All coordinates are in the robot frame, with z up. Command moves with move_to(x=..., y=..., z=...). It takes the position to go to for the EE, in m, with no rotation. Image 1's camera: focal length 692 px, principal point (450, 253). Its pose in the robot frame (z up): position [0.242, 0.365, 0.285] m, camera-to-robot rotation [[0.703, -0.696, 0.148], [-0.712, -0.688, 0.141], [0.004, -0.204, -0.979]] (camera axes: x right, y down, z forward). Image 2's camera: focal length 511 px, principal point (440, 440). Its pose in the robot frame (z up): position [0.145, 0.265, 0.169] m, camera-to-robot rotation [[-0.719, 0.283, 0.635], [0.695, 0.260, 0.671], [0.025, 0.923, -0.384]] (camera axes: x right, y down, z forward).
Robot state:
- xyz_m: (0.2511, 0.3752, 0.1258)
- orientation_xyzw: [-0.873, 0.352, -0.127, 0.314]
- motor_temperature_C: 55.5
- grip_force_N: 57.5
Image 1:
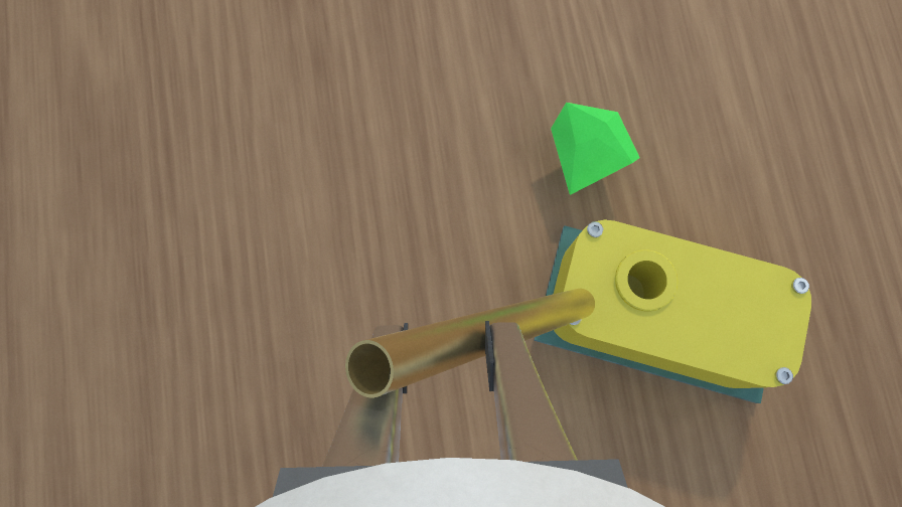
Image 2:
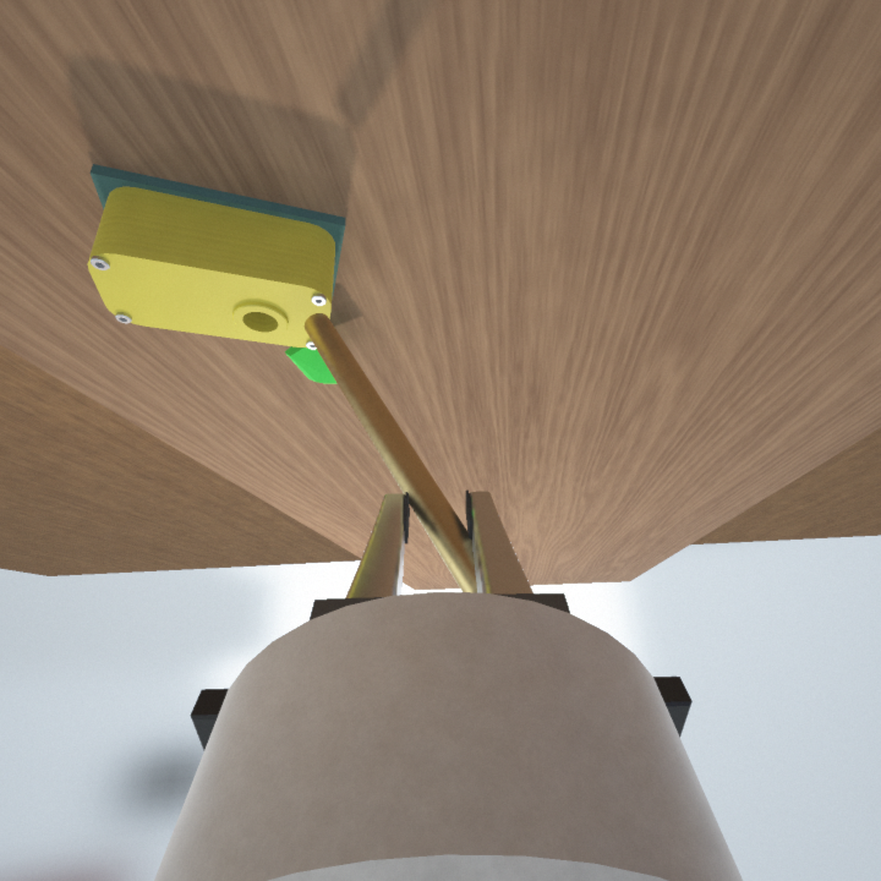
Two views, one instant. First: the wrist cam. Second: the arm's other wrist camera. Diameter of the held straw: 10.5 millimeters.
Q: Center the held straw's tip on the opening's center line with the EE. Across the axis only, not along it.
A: move_to(x=0.2763, y=0.3634, z=0.1258)
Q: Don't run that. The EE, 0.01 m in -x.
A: move_to(x=0.2411, y=0.3752, z=0.1258)
